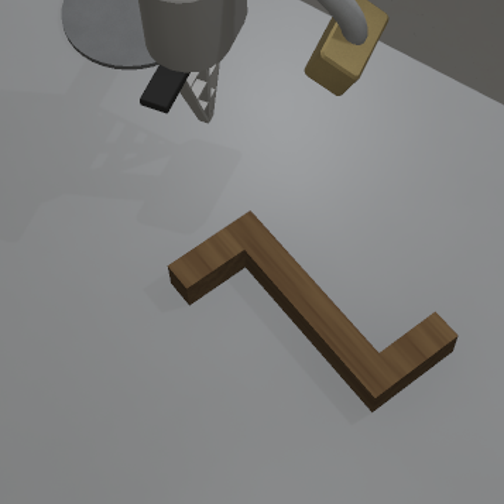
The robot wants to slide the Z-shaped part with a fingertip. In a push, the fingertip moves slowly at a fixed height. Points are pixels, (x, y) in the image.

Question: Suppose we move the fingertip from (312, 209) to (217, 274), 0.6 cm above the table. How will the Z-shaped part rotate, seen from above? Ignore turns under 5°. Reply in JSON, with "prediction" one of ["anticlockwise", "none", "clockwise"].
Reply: {"prediction": "anticlockwise"}
